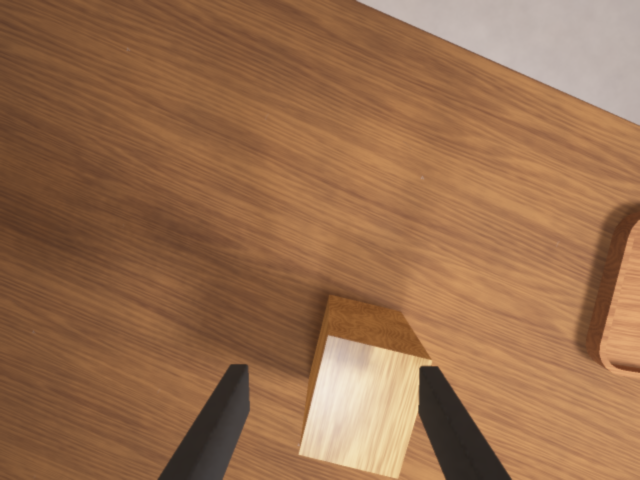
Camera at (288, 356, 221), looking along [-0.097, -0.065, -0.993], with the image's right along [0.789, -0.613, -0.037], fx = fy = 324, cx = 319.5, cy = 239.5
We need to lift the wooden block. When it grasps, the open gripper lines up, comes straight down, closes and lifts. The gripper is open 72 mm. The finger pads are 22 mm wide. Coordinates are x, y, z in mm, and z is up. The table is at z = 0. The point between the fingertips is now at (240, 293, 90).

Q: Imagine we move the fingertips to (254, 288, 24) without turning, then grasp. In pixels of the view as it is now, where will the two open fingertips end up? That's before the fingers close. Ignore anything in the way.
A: (298, 323) and (413, 323)

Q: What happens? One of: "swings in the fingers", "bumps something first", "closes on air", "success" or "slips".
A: success

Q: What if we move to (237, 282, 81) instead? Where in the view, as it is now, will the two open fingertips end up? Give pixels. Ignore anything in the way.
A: (264, 398) and (420, 400)

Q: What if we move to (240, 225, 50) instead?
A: (342, 439) and (471, 441)
